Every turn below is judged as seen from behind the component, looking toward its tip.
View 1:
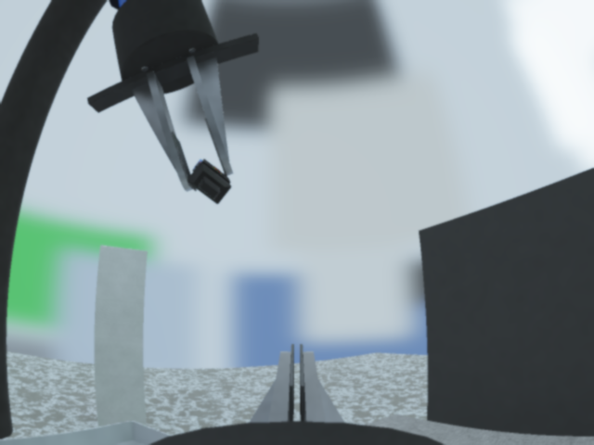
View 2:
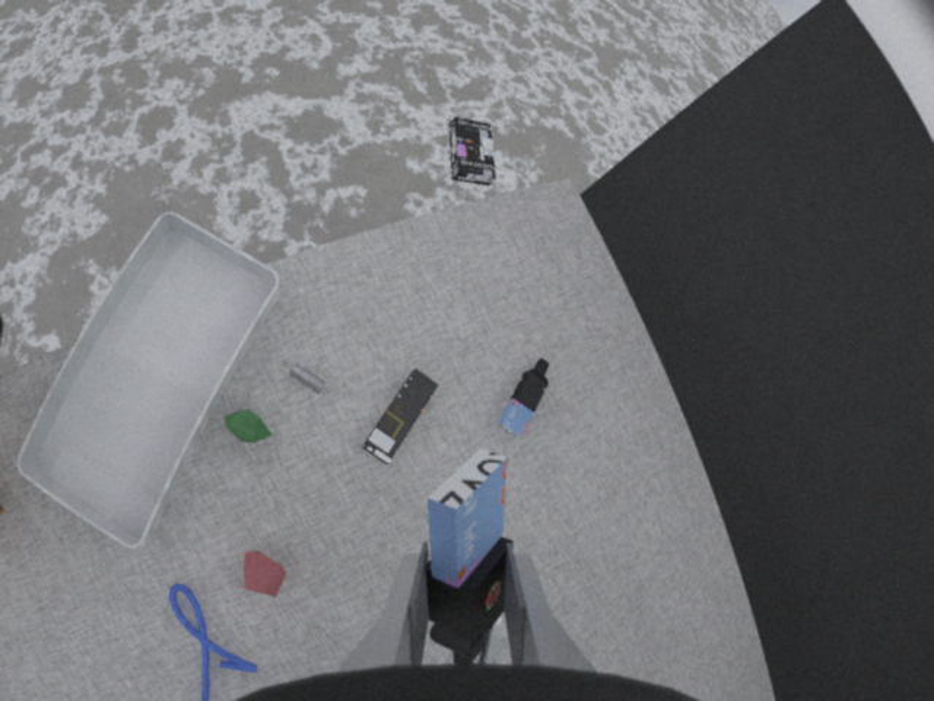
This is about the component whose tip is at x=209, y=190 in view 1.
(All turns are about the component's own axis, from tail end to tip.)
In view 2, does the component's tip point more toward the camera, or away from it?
Away
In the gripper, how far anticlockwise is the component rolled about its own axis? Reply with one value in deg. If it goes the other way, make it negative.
-31
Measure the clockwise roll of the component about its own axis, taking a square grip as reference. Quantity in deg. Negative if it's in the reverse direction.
31
